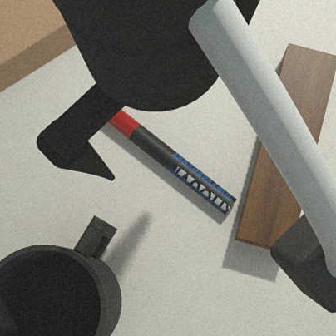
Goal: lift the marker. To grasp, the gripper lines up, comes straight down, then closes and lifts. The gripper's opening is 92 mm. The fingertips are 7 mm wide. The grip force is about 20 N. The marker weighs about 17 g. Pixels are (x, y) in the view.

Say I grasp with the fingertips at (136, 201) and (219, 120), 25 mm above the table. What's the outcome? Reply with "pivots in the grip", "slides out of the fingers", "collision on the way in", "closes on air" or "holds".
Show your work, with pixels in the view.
Way in: clear.
Between the pads: nothing. They close 9 mm short of it.
Answer: closes on air
